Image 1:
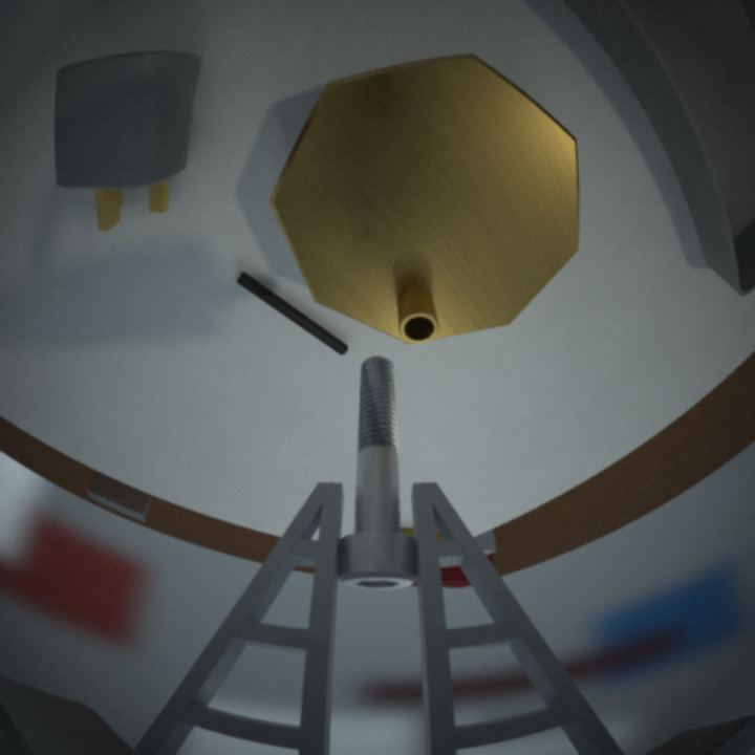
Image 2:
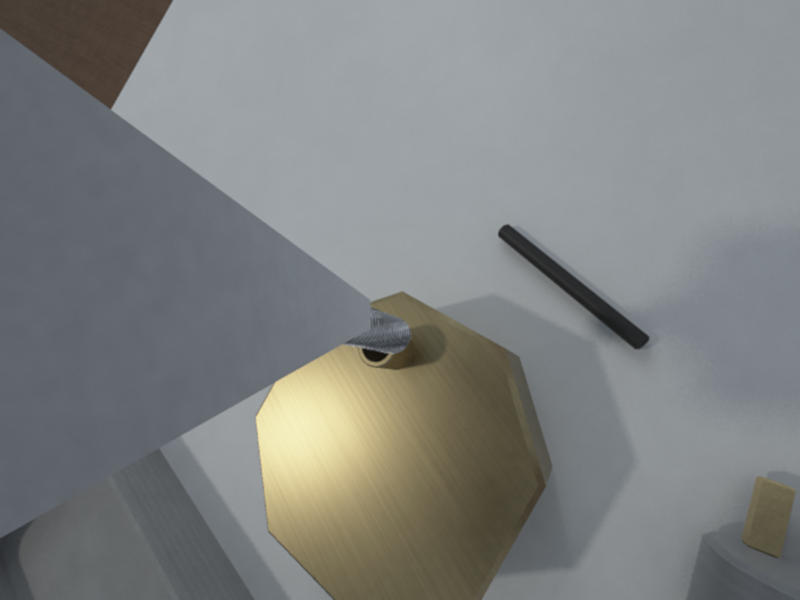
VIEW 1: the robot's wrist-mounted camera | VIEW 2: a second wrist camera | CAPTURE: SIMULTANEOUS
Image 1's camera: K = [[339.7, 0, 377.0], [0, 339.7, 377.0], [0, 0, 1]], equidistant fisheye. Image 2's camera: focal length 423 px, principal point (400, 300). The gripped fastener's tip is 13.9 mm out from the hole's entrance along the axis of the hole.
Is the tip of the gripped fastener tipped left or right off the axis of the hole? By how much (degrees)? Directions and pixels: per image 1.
0°
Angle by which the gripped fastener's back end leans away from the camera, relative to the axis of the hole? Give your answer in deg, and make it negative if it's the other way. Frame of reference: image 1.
0
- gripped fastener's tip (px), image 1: (377, 367)
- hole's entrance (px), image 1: (419, 329)
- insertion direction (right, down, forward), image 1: [0.01, -0.71, 0.70]
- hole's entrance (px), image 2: (376, 346)
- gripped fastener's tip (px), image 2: (394, 335)
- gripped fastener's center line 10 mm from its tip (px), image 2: (374, 329)
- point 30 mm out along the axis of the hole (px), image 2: (308, 330)
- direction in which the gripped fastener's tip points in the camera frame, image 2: [0.38, 0.19, 0.90]
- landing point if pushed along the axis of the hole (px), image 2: (416, 342)
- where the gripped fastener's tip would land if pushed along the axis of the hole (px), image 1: (377, 331)
